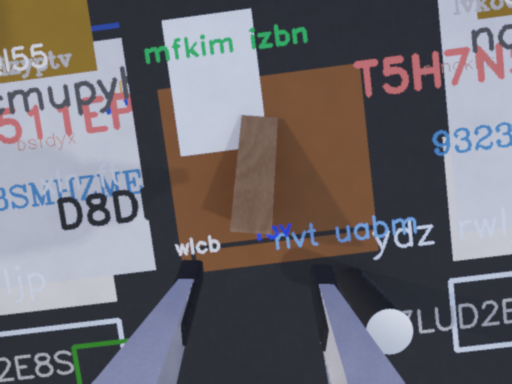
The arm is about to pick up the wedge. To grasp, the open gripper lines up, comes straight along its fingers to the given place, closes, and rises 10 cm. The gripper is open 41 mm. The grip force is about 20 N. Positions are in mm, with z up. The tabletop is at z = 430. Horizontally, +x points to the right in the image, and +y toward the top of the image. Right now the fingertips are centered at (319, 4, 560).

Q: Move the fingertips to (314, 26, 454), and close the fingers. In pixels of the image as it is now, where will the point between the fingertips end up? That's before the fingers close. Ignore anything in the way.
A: (250, 193)

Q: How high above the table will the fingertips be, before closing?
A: 24 mm

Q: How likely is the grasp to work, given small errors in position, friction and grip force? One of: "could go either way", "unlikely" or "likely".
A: likely

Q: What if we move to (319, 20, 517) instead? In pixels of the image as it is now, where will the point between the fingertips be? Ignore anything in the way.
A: (257, 215)

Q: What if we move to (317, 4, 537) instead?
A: (252, 255)

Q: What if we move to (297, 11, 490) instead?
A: (221, 223)

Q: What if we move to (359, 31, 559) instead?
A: (362, 203)

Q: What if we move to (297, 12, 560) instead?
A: (199, 253)

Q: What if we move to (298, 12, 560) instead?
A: (202, 251)

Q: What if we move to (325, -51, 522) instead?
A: (269, 354)

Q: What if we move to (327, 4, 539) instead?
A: (274, 256)
